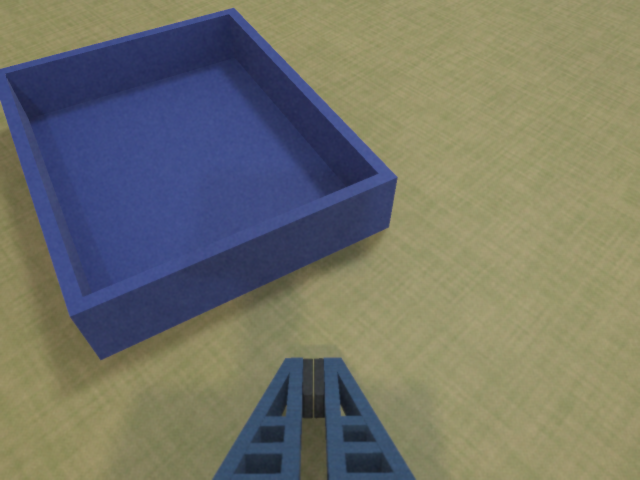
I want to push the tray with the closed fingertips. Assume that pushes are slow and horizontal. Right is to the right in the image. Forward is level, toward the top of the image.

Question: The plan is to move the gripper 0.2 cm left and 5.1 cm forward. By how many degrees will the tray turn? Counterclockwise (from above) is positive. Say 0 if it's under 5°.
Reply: 8
